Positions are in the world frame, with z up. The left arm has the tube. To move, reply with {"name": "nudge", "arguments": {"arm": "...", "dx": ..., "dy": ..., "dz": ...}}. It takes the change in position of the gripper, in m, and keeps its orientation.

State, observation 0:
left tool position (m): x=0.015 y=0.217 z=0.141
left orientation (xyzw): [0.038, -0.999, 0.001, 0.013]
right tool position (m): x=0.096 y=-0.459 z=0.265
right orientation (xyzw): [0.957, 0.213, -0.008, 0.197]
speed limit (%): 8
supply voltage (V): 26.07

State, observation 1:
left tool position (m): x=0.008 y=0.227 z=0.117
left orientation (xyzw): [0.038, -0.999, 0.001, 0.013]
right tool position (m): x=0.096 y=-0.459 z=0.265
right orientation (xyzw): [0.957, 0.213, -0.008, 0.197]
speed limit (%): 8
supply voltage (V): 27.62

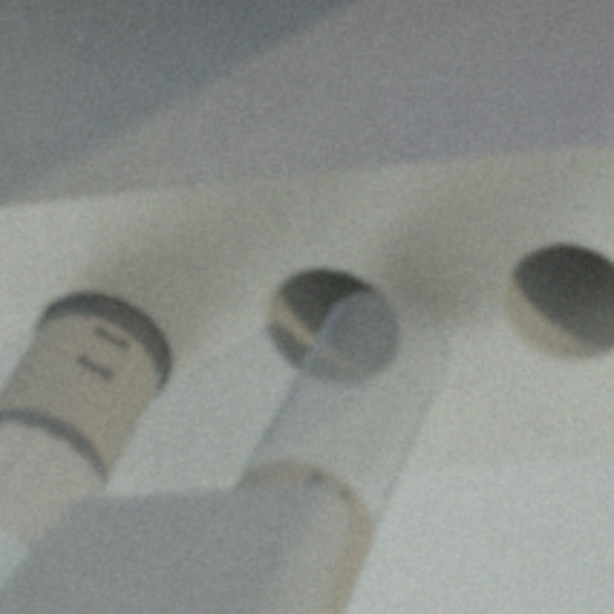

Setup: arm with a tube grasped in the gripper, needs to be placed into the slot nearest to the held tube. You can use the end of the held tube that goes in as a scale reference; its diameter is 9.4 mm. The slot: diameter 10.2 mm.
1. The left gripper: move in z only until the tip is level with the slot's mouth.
{"name": "nudge", "arguments": {"arm": "left", "dx": 0.000, "dy": 0.000, "dz": -0.003}}

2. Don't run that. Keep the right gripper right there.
{"name": "nudge", "arguments": {"arm": "right", "dx": 0.000, "dy": 0.000, "dz": 0.000}}

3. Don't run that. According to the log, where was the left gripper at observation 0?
x=0.015 y=0.217 z=0.141
